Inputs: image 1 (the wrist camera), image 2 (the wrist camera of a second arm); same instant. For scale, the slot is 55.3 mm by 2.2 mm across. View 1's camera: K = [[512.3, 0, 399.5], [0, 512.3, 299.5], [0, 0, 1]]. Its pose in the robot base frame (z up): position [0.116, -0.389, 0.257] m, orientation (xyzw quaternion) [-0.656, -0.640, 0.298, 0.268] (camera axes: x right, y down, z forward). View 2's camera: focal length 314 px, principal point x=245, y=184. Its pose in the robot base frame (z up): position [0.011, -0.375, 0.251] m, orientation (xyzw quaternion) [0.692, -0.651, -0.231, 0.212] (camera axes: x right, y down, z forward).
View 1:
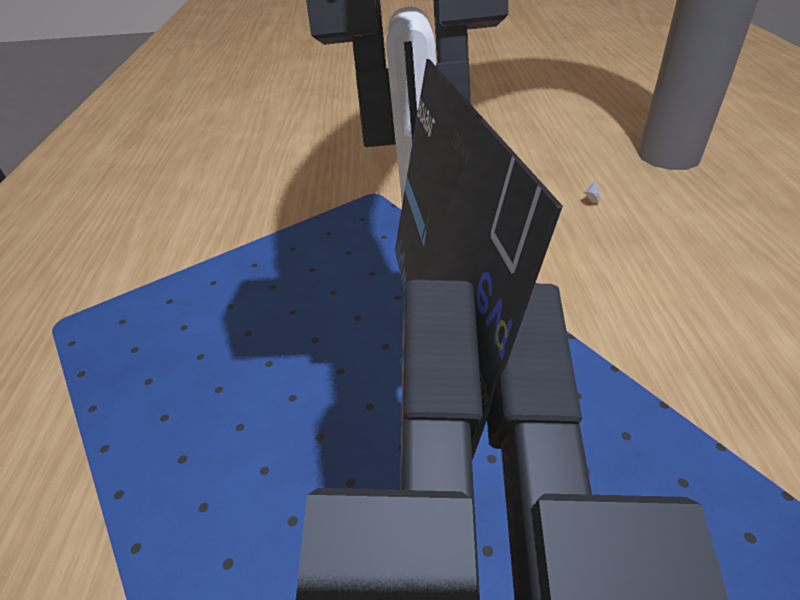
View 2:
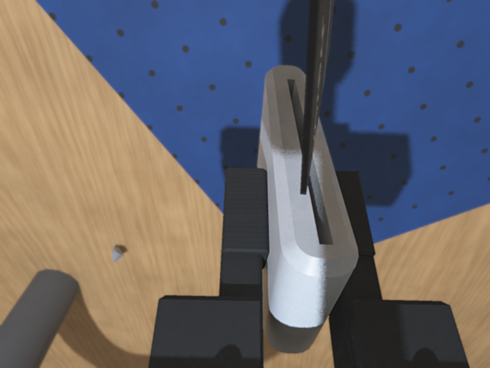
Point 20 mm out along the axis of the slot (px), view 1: x=418, y=173
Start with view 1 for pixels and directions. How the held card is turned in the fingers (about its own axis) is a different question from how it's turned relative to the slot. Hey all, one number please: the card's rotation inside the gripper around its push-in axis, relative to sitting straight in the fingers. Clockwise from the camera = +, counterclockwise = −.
7°
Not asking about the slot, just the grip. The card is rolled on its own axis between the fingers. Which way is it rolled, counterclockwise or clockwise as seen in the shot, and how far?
Clockwise, 7°
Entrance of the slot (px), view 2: x=303, y=138
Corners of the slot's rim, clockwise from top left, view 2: x=287, y=79, x=295, y=79, x=333, y=244, x=319, y=243
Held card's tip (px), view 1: x=410, y=164
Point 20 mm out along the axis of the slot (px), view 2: x=323, y=45
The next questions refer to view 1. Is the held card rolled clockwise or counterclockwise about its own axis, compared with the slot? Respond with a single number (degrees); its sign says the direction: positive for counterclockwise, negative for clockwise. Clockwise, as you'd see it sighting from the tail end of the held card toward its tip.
-14
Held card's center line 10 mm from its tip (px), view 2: x=322, y=53
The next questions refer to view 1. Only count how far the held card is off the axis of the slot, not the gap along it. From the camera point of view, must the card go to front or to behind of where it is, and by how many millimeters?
To front, 1.8 mm
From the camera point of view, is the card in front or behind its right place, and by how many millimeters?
Behind, 1.8 mm
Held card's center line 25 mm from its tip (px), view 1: x=425, y=202
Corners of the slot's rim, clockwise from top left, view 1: x=403, y=42, x=412, y=41, x=426, y=233, x=419, y=234
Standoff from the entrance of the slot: 7.9 mm
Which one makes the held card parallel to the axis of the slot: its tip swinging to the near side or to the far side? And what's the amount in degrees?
1 degree to the far side
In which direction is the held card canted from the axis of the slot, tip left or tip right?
Left
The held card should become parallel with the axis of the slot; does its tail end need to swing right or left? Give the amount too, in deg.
7 degrees left
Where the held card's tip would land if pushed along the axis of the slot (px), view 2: x=311, y=133
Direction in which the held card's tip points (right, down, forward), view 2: [0.09, 0.72, 0.69]
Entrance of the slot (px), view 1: x=416, y=148
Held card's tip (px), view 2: x=318, y=102
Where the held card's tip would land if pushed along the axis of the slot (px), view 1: x=409, y=154
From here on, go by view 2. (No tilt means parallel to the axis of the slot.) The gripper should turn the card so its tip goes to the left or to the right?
So the tip goes to the left.
